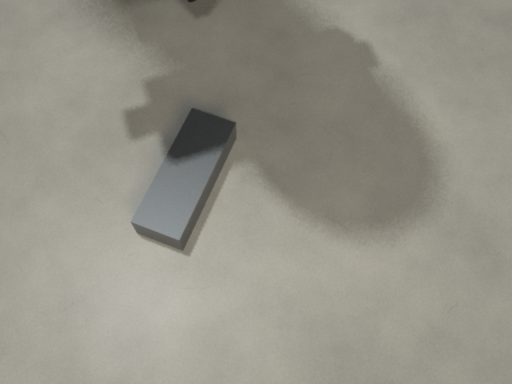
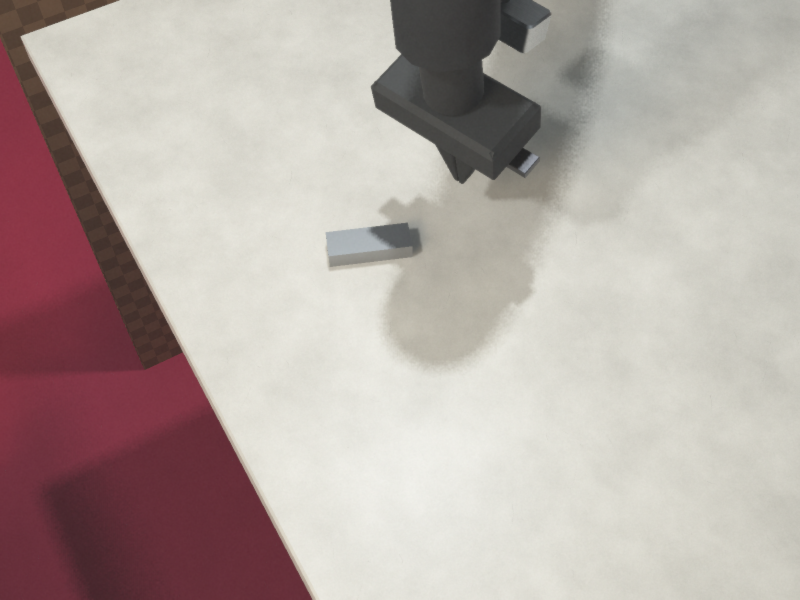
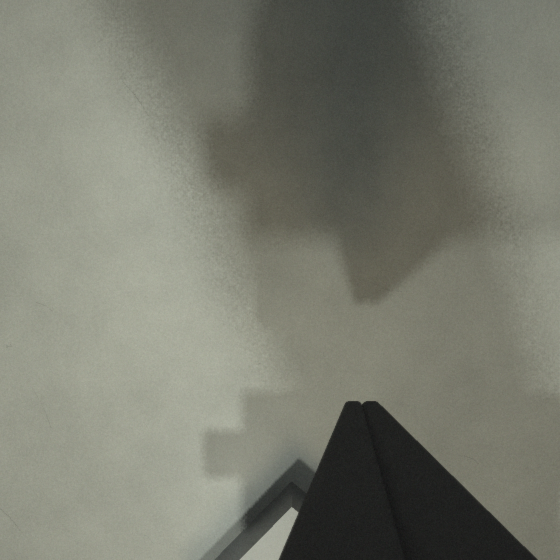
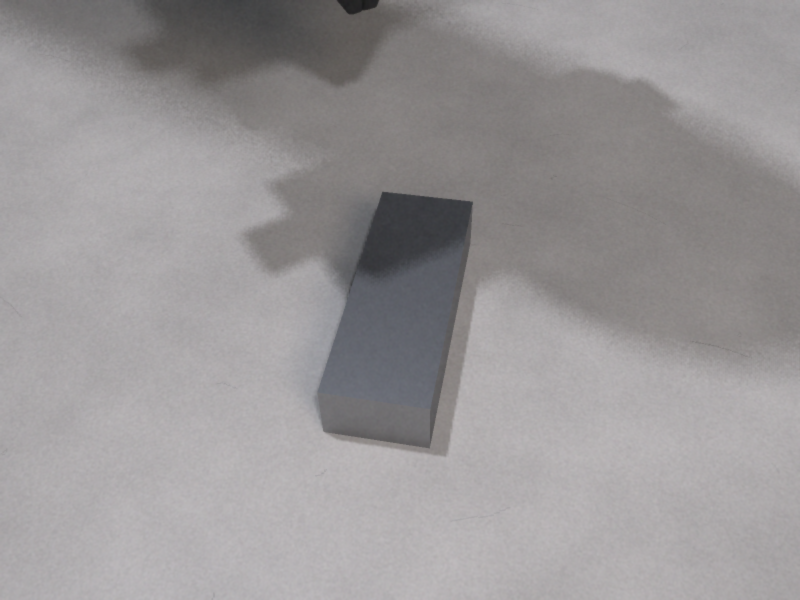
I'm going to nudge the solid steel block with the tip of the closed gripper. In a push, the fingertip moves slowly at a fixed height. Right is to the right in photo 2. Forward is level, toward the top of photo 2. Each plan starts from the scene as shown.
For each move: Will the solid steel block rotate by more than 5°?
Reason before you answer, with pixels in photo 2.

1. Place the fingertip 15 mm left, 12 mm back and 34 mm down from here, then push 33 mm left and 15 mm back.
Center of mass: [368, 244]
Path: [443, 216] to [401, 232]
The line of the push goes through the center of mass.
That leaves almost no lever to turn it.
Answer: No

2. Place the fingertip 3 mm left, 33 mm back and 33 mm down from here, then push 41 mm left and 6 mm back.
Center of mass: [368, 244]
Path: [459, 237] to [405, 243]
Looking along the push, its line passes 4 mm left of the center of mass.
That leaves almost no lever to turn it.
Answer: No

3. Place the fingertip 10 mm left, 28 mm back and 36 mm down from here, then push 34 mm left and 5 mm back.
Center of mass: [368, 244]
Path: [450, 234] to [405, 240]
Looking along the push, its line passes 2 mm right of the center of mass.
That leaves almost no lever to turn it.
Answer: No
